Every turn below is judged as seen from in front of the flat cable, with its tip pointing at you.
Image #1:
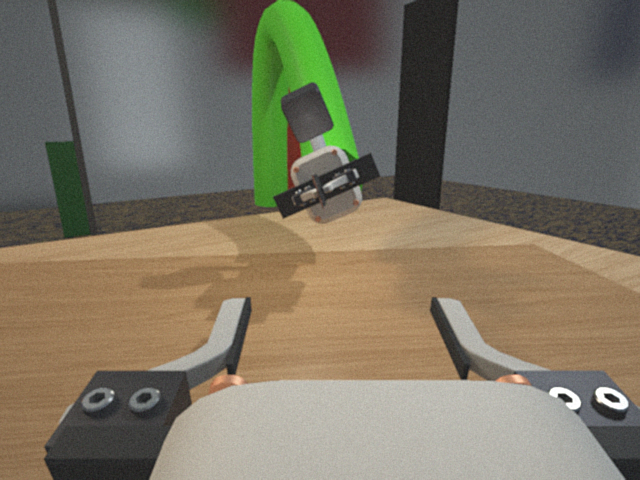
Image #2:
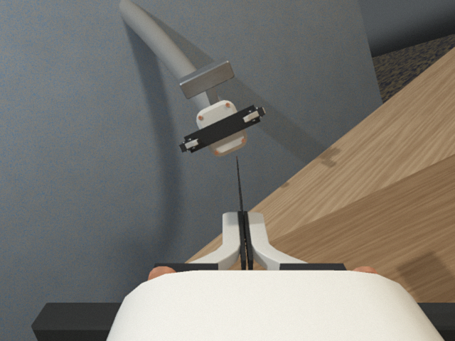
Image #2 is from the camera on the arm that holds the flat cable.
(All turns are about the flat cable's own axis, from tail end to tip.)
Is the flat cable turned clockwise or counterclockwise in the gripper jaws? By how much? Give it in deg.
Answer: clockwise, 5.1°
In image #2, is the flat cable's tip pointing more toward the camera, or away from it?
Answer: away
